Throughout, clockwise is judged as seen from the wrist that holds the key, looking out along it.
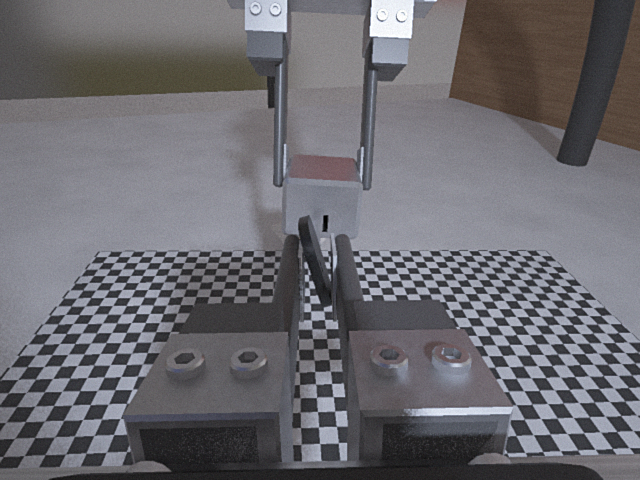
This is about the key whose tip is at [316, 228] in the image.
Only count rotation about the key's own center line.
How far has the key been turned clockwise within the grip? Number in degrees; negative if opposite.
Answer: -16
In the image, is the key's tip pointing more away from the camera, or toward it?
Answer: Away
